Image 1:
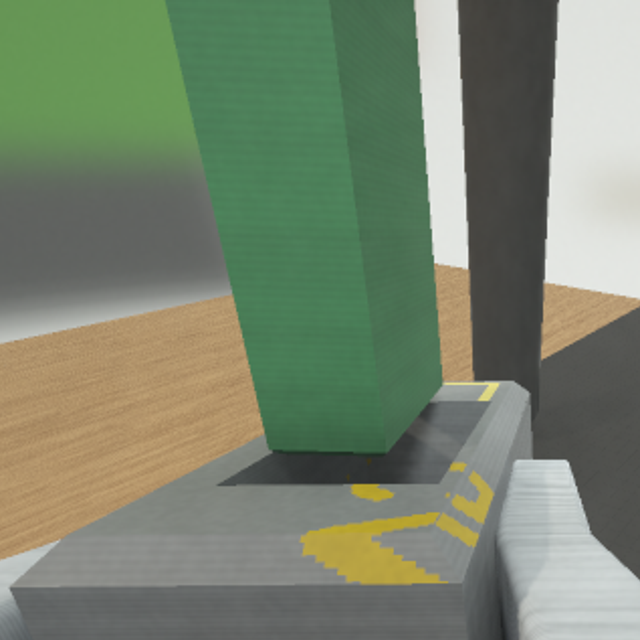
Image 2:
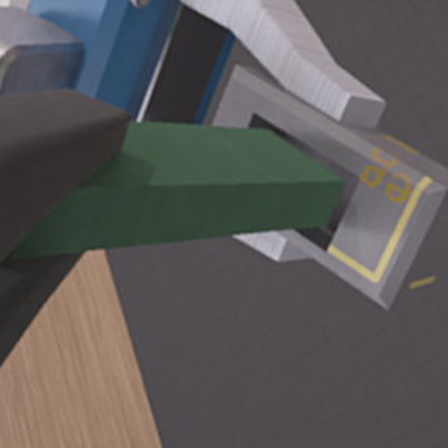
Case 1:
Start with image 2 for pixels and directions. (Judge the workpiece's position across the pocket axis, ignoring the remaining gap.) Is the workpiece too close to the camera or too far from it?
Too close
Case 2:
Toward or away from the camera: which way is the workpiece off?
Toward the camera
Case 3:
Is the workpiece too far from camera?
No
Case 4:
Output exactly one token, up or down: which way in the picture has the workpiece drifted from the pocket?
up
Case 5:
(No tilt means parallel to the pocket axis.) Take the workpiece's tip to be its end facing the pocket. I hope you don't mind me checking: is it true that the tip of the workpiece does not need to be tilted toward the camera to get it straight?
Yes
